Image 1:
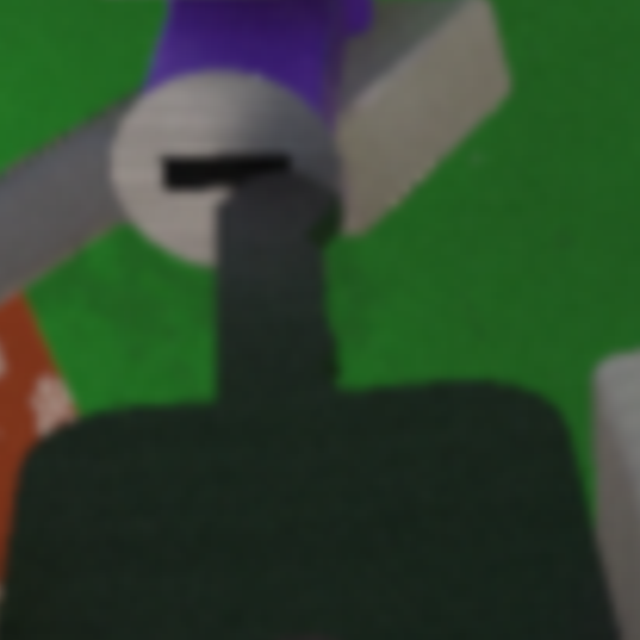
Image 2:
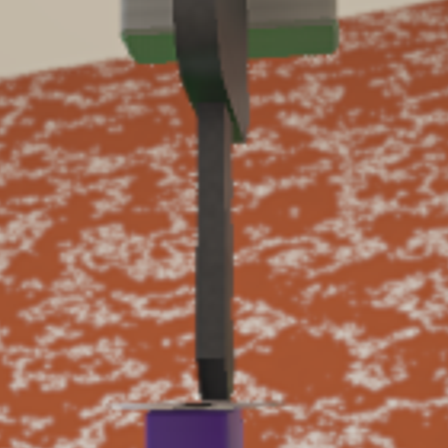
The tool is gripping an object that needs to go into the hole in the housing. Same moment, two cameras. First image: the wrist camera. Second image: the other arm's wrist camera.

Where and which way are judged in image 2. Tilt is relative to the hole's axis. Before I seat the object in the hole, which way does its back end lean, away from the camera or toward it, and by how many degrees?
Away from the camera, by 6 degrees.
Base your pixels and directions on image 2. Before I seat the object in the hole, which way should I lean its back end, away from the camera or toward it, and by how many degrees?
Toward the camera, by 6 degrees.
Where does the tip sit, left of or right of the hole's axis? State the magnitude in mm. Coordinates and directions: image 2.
Right, 1.5 mm
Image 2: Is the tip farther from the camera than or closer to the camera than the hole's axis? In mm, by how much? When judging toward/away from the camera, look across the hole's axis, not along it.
Farther, 2.8 mm
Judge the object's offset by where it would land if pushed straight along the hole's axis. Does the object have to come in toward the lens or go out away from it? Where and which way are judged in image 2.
in
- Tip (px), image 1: (280, 188)
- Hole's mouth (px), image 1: (226, 171)
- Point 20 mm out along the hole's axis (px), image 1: (182, 365)
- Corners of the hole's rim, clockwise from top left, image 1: (159, 154), (290, 151), (293, 188), (163, 191)
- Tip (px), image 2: (216, 400)
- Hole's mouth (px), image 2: (196, 405)
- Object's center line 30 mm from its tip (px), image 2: (215, 37)
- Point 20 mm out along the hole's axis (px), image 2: (192, 142)
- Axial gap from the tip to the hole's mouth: 0.2 mm
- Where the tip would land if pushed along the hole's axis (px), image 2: (216, 403)
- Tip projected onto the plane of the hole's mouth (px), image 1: (280, 186)
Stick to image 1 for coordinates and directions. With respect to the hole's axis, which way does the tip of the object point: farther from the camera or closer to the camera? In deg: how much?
Farther, 1 deg
